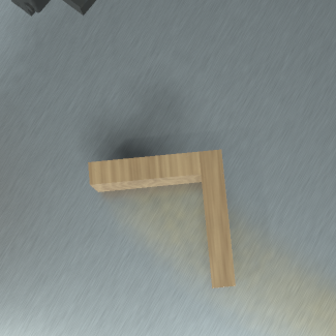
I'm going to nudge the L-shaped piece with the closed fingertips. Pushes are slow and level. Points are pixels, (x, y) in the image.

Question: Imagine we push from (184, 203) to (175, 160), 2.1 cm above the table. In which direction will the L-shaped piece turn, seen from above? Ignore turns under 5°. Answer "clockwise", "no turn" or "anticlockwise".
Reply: no turn
